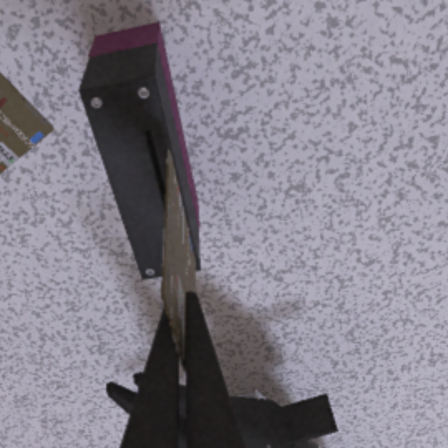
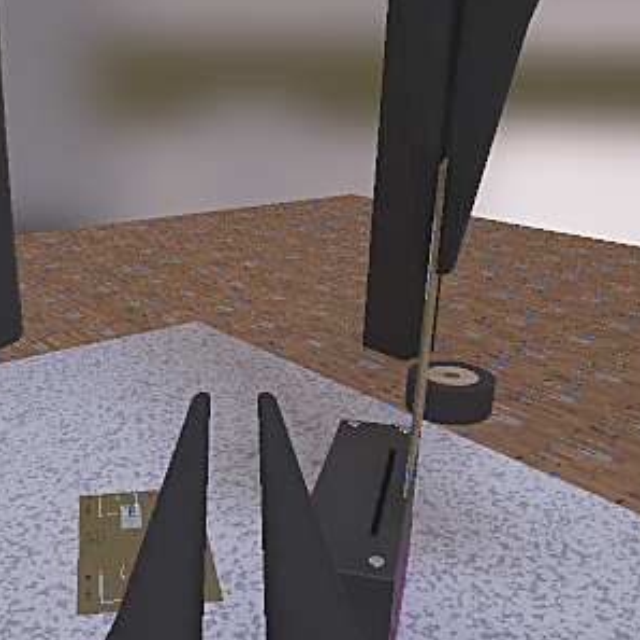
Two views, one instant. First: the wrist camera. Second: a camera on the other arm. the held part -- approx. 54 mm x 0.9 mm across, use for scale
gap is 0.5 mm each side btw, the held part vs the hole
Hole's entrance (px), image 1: (162, 191)
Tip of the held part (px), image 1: (182, 209)
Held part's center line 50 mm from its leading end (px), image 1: (182, 286)
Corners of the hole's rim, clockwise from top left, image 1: (145, 133), (149, 132), (178, 241), (173, 241)
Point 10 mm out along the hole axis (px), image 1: (162, 204)
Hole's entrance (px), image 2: (384, 487)
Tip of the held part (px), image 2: (413, 457)
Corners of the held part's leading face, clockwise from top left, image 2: (418, 425), (421, 426), (407, 495), (404, 495)
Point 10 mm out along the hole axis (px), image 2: (386, 459)
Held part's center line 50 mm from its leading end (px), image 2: (431, 293)
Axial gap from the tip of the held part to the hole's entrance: 13.0 mm
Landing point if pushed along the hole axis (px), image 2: (409, 494)
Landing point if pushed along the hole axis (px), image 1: (182, 192)
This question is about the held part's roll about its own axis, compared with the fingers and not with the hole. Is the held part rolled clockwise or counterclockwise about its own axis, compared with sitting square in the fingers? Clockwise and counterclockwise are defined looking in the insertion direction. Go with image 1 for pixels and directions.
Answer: Counterclockwise
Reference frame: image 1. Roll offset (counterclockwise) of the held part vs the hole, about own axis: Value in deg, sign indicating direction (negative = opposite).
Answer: 0
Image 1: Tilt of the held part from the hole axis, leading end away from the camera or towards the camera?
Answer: Away
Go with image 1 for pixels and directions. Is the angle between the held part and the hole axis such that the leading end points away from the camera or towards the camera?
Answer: Away
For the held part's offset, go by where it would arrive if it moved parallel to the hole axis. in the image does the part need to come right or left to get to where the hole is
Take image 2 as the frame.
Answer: left
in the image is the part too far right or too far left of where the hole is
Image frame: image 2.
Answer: too far right
